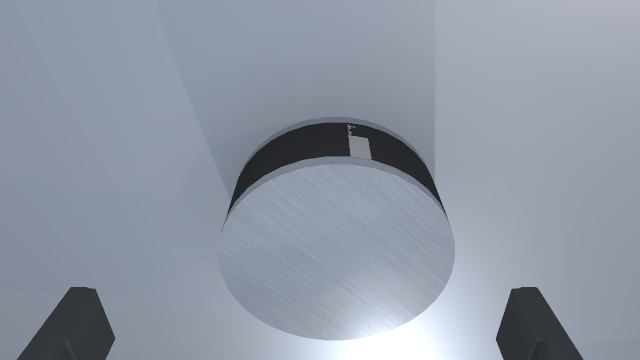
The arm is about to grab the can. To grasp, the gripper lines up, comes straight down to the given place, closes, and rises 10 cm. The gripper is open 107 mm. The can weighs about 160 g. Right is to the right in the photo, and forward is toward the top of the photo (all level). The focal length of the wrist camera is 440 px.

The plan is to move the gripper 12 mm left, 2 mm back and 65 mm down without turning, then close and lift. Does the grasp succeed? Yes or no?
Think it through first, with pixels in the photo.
Open fingertips: [146, 186] and [416, 185]
Their height above the table: 7 mm
Way in: a finger hits the can at [434, 207].
Answer: No
